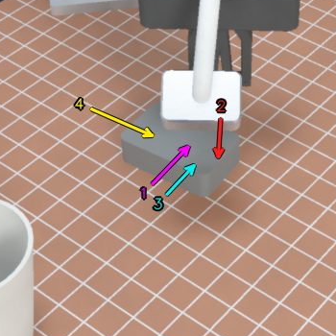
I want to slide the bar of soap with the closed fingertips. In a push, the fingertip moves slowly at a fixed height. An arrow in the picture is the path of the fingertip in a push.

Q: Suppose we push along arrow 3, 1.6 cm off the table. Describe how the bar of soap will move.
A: It slides, and turns counterclockwise by about 20° (seen from above).
